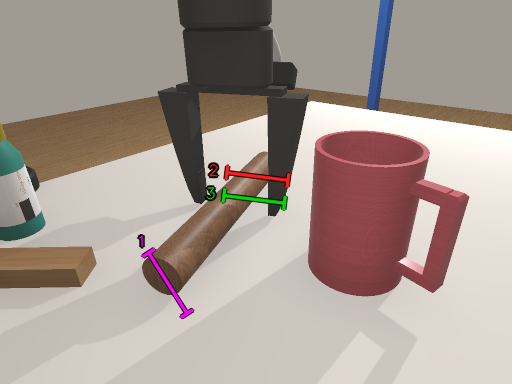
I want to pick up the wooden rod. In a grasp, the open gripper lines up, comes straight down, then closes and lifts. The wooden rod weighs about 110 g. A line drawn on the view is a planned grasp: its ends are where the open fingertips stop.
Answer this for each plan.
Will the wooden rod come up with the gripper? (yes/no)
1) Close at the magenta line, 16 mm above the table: no
